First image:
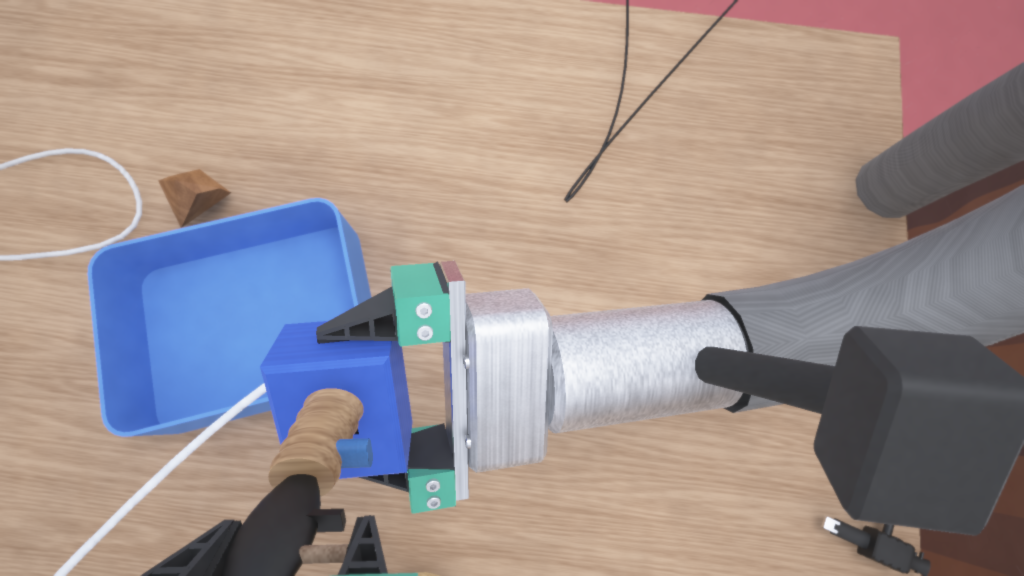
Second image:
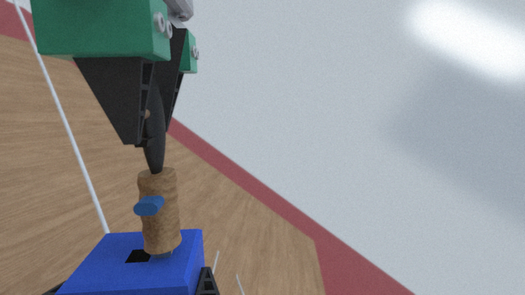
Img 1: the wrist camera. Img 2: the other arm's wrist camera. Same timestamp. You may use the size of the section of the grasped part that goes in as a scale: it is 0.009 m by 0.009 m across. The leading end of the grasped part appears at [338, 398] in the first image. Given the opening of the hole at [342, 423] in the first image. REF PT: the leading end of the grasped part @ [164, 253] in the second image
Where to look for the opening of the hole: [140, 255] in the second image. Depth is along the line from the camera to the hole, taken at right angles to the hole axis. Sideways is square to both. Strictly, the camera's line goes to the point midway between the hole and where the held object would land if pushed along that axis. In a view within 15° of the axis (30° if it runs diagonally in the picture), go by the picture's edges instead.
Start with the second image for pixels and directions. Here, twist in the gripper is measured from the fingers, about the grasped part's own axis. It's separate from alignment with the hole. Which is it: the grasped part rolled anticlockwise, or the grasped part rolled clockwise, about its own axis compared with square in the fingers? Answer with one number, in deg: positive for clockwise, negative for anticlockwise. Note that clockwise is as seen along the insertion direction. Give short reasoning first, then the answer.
Across its tip, its midline runs from [156, 254] to [171, 253]
Square in the fingers, that would run from [156, 254] to [171, 253]
So it's rolled about 0°
=> 0
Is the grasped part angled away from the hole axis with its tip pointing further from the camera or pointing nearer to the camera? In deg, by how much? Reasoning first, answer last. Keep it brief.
If it were straight, the grasped part would be seen about 58° from end-on
It's seen about 62° from end-on
Its rear end leans 62 - 58 = 4° further from the camera, so its tip points nearer to the camera
=> nearer, 4°
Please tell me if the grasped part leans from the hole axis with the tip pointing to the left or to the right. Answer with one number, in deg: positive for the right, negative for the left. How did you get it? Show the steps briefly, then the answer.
Tip at [164, 253]
50 mm back along its center line: [154, 139]
If it were straight, that would be at [151, 141]
The difference has a component of 3.5 px to the right
At about 2.7 px/mm, that's 3.5 / 2.7 = 1.3 mm
Its rear end leans asin(1.3 / 50) = 1° that way, so its tip points to the left
=> -1
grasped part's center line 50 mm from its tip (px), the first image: [283, 519]
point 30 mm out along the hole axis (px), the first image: [323, 489]
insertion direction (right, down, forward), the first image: [-0.09, -0.40, 0.91]
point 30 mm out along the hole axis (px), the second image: [131, 190]
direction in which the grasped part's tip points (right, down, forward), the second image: [0.02, 0.98, 0.17]
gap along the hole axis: 0.4 mm
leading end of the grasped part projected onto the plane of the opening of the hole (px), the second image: [164, 254]
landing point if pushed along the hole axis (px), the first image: [338, 398]
